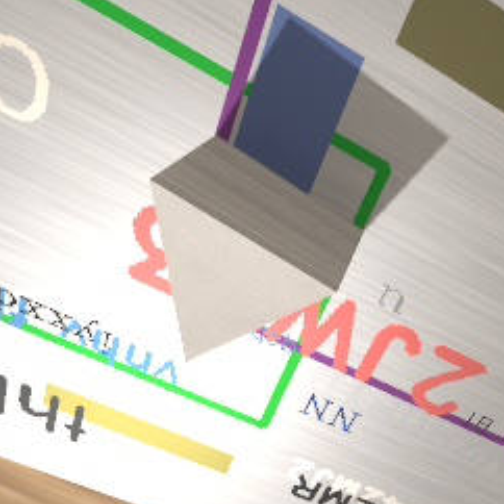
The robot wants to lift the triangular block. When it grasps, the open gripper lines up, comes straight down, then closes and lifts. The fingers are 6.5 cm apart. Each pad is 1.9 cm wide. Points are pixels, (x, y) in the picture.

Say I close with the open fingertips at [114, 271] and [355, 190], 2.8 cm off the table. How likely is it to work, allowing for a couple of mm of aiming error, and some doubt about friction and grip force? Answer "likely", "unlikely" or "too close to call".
too close to call
